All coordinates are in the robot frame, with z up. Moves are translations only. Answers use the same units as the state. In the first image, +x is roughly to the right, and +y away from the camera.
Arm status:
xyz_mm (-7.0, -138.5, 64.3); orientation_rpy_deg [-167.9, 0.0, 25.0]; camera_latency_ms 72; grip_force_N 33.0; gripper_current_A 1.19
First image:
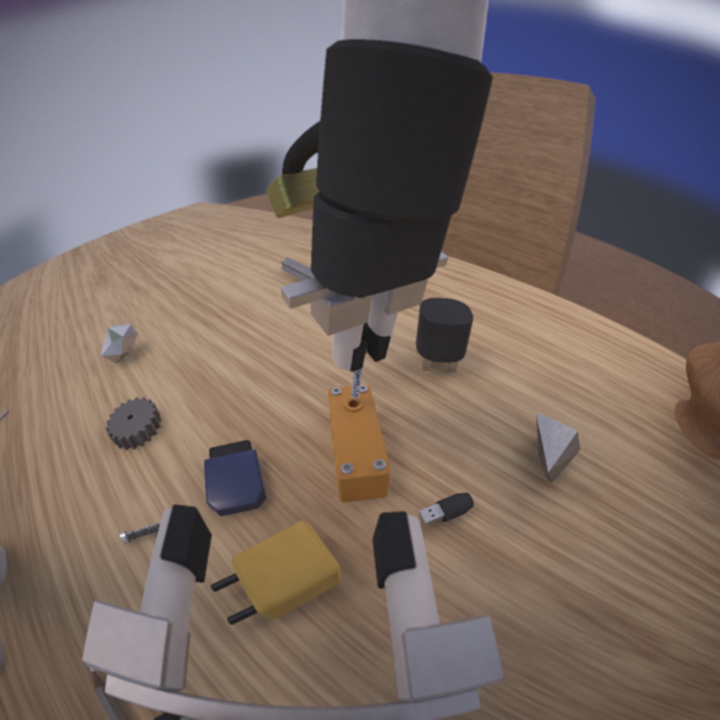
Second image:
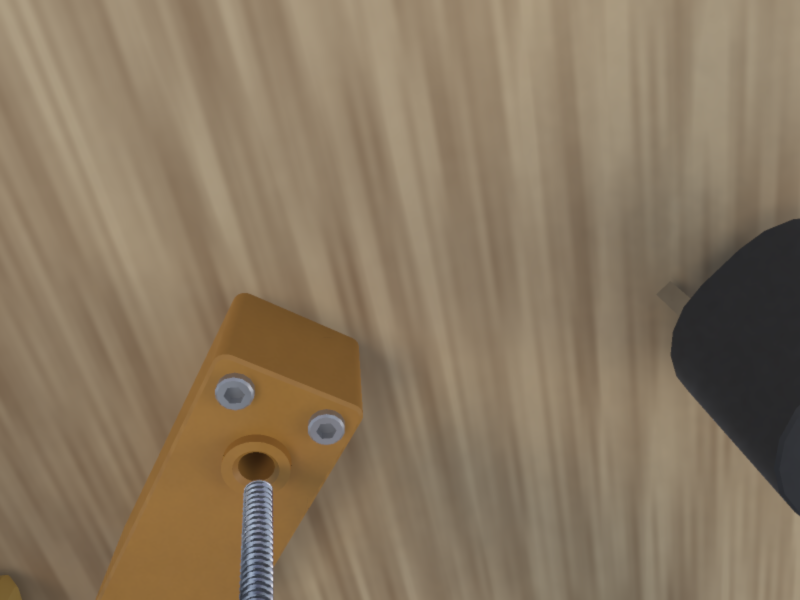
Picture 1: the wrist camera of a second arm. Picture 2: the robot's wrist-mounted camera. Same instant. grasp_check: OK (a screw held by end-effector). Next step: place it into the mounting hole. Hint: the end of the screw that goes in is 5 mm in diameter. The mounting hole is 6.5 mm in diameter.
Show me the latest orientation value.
[-167.9, 0.0, 25.0]

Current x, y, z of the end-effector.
(-7.0, -138.5, 64.3)

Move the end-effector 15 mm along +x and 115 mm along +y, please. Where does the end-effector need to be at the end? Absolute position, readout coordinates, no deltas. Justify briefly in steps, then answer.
Now at (-7.0, -138.5, 64.3)
Move by (15.0, 115.0, 0.0)
x: -7.0 + 15.0 = 8.0
y: -138.5 + 115.0 = -23.5
z: 64.3 + 0.0 = 64.3
Final answer: (8.0, -23.5, 64.3)
